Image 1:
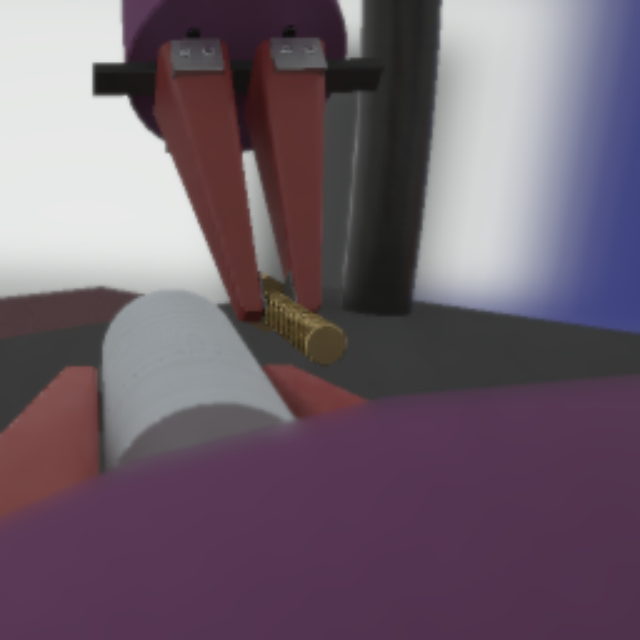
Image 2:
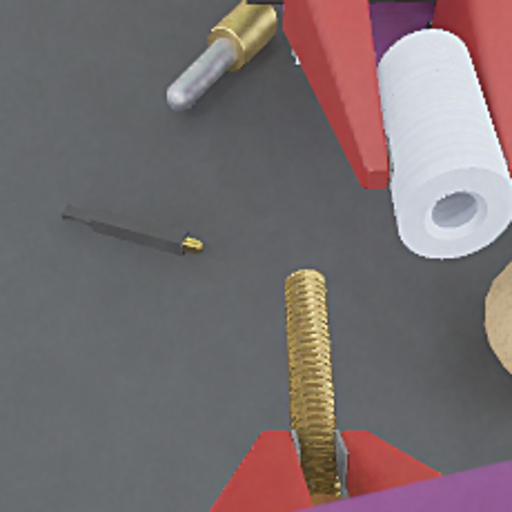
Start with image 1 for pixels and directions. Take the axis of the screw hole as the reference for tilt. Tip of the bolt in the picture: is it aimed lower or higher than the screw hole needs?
higher
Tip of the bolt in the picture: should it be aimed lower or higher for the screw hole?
lower
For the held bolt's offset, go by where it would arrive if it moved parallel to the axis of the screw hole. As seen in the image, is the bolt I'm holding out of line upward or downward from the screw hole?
downward
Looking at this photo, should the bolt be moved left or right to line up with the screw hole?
It should be moved left.
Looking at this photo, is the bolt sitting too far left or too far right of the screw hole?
It's sitting too far right.
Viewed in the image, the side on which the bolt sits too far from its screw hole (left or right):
Right
